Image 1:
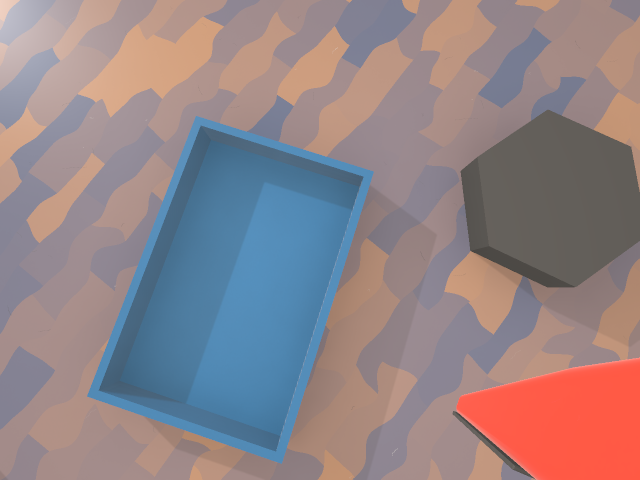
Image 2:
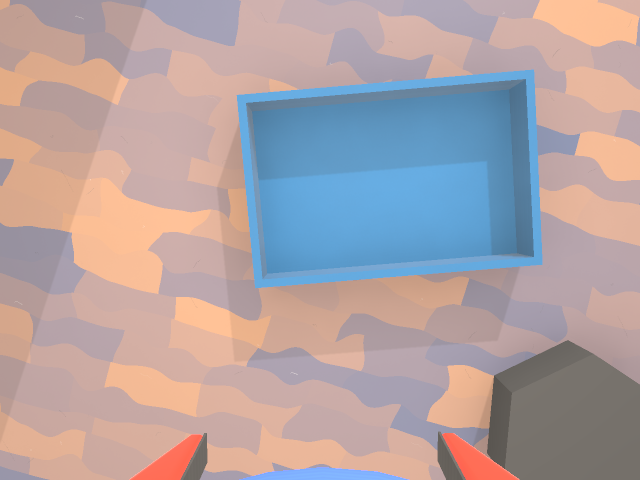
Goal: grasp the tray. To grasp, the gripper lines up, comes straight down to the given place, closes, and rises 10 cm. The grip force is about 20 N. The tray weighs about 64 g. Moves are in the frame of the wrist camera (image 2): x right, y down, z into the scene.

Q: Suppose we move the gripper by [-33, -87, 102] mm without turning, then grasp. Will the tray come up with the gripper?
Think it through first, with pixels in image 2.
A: Open fingertips: [195, 179] and [317, 178]
Their height above the table: 7 mm
Way in: clear.
The fingers overlap it by 14 mm from their tips.
Width at the pads: 4 mm
Once gripped, the pads press on it head-on.
Weight: about 64 g
Center of mass: [387, 182], 68 mm horizontally from the middle of where it's gripped
The pads can hold that.
Answer: Yes
